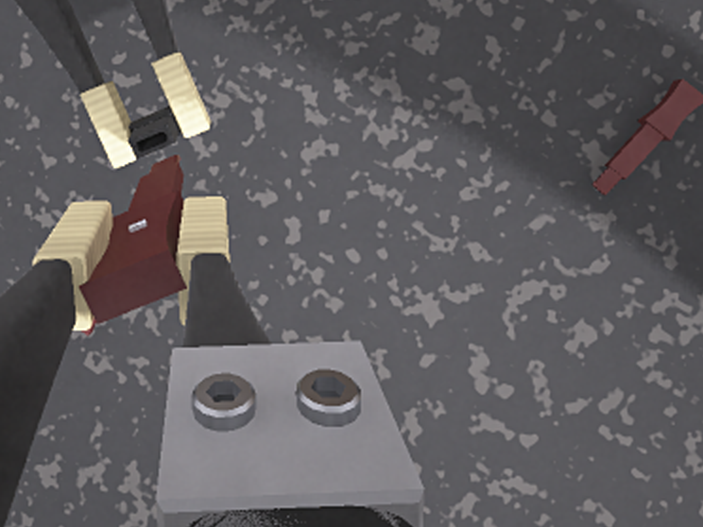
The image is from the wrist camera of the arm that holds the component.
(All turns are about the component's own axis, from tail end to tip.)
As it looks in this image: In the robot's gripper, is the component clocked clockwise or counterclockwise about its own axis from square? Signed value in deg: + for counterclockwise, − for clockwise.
21
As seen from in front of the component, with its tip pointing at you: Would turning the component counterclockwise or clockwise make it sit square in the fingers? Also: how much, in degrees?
21° counterclockwise
